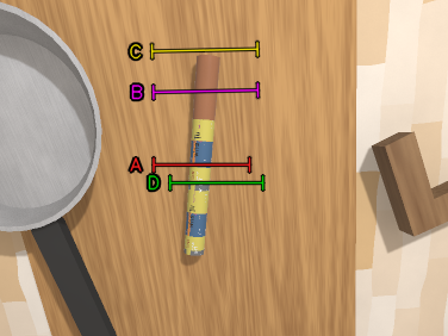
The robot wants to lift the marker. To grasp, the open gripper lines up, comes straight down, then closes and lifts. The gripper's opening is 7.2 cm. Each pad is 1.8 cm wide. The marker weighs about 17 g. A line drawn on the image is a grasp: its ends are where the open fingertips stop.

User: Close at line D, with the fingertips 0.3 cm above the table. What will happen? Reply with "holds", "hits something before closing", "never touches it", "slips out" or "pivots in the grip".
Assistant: holds
